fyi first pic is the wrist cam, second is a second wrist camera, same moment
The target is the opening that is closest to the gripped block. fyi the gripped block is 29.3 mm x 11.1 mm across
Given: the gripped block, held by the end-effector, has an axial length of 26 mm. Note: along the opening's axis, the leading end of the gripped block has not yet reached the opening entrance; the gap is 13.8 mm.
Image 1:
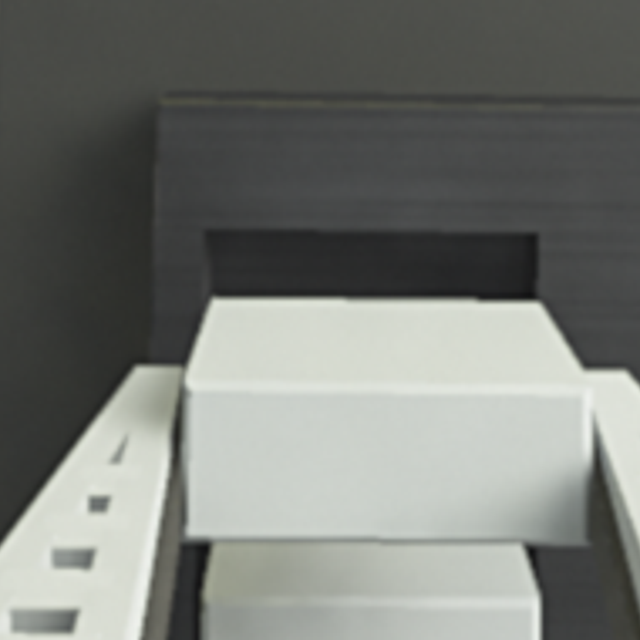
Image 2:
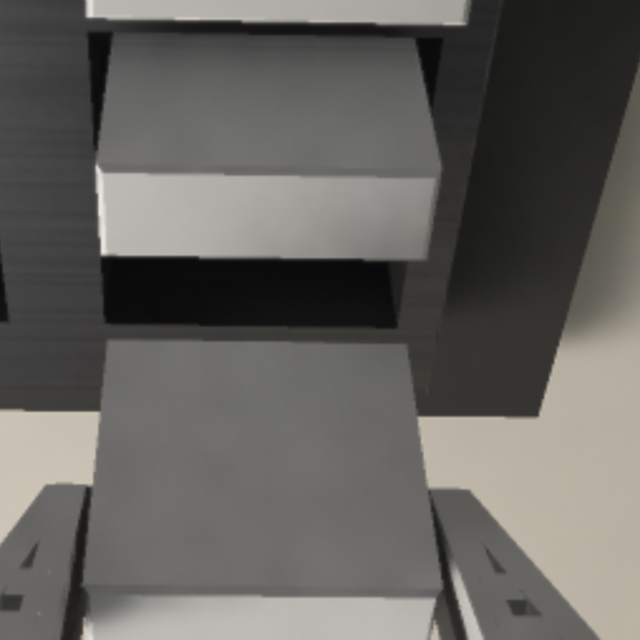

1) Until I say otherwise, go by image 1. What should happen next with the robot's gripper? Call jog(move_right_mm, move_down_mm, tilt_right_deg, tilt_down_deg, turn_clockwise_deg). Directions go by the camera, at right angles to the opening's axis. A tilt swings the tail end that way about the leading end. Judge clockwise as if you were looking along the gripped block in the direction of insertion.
jog(-0.1, -1.4, 0, 0, 0)
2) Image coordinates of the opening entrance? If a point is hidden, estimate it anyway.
(370, 309)
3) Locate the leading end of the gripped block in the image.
(375, 362)
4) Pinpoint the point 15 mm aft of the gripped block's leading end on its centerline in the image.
(381, 415)
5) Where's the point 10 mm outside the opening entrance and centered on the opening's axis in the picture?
(373, 335)
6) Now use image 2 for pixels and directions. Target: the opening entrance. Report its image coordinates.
(253, 280)
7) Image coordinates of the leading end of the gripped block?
(255, 373)
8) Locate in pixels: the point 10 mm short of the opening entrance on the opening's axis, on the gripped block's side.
(254, 352)
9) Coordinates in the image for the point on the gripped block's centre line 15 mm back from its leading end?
(258, 508)
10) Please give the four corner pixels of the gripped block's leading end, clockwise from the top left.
(113, 339), (399, 343), (389, 406), (117, 402)
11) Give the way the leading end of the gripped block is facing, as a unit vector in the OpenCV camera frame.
[0.00, -0.59, 0.80]
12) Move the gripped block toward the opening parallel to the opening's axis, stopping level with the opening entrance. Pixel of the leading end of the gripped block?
(253, 271)
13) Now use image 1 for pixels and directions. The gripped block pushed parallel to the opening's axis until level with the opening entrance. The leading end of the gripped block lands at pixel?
(370, 324)
